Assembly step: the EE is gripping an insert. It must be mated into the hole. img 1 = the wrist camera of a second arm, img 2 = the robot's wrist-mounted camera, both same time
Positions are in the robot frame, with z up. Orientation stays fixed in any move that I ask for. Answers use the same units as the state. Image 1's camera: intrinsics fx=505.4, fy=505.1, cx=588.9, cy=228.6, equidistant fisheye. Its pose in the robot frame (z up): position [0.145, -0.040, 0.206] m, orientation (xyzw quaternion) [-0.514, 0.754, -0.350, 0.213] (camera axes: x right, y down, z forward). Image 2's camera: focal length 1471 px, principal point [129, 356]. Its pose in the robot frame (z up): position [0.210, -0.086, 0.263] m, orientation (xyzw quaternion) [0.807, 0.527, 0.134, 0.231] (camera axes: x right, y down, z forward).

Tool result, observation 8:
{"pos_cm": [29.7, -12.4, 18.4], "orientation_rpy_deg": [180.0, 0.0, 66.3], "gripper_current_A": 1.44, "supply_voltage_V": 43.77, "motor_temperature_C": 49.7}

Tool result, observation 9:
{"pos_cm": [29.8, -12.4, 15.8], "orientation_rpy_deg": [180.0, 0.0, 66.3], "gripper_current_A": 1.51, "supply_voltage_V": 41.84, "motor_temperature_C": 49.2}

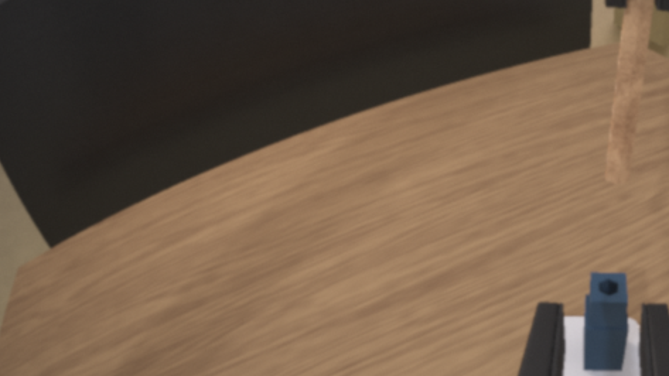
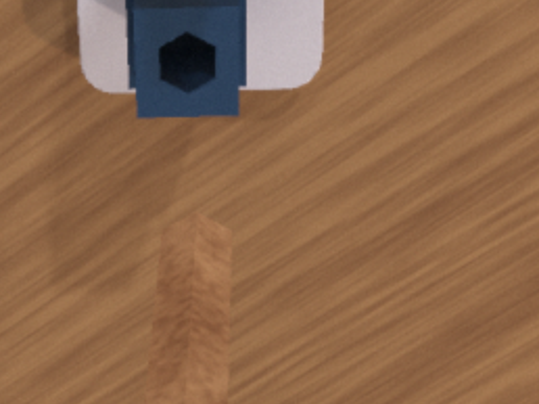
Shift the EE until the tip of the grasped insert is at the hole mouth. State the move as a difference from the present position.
[-0.3, 0.0, -6.4]
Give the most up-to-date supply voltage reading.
41.84 V
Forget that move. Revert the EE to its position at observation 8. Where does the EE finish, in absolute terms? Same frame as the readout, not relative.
[29.7, -12.4, 18.4]
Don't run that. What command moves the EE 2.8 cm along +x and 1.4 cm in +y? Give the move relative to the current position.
[2.8, 1.4, 0.0]
